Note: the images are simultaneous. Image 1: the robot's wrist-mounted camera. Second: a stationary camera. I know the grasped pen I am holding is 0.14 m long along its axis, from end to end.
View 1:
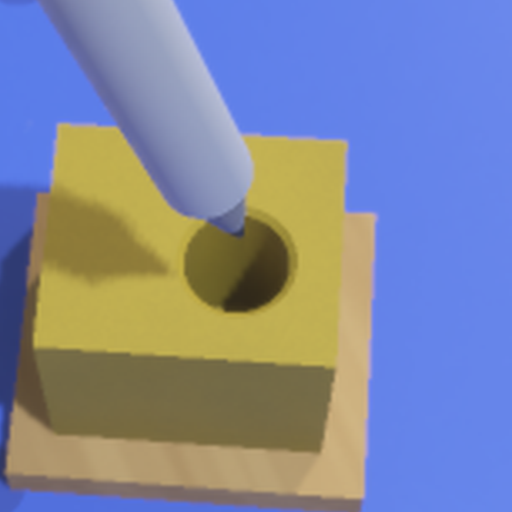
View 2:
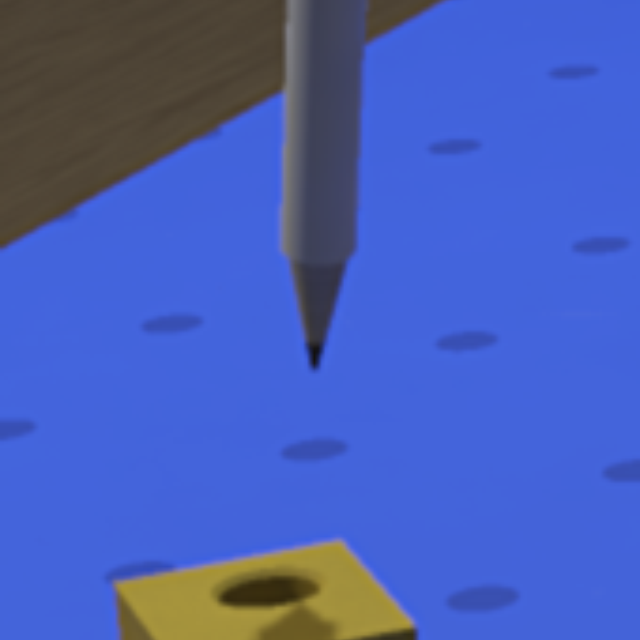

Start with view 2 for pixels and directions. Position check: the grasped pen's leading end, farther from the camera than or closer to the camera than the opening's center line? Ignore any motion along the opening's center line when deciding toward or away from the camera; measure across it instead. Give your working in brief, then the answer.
View 2: lower end at (314, 369), opening at (268, 587)
View 1: lower end at (239, 234), opening at (236, 260)
Let g be the gap along the axis, d the offset away from view 2's camera, and s the offset to the right in view 2
s ≈ 8.1 mm
In view 2 it looks 26.8 mm out along the axis: 0.94 g + 0.35 d = 26.8
In view 1 it looks 0.2 mm across the axis (right is positive): 0.97 d - 0.26 s = 0.2
Solving: g = 27.6 mm, d = 2.4 mm
Final answer: Farther
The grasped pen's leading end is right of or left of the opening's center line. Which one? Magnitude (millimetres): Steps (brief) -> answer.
Lower end at (314, 369), opening at (268, 587)
Gap along the axis ≈ 27.8 mm
Pushed straight in, it lands at (333, 573)
Its miss has a component of 65.3 px right
Scale that way ≈ 8.06 px/mm
Offset = 65.3 / 8.06 = 8.1 mm
Final answer: Right, 8.1 mm
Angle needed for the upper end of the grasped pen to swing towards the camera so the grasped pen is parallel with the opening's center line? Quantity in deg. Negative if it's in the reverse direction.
-11
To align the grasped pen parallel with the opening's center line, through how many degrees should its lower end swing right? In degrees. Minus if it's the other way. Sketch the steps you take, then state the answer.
Lower end at (314, 369)
30 mm back along its center line: (321, 156)
If it were straight, that would be at (293, 142)
The difference has a component of 26.2 px right
At about 8.23 px/mm, that's 26.2 / 8.23 = 3.2 mm
Its upper end leans asin(3.2 / 30) = 6° that way, so its lower end points left
Final answer: 6
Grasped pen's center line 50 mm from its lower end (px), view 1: (121, 27)
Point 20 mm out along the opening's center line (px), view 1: (239, 191)
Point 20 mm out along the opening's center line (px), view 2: (254, 439)
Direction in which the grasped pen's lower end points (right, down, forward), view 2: [-0.13, 0.91, 0.40]
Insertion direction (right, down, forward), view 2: [0.02, 0.97, 0.26]
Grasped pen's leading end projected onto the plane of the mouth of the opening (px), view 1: (236, 326)
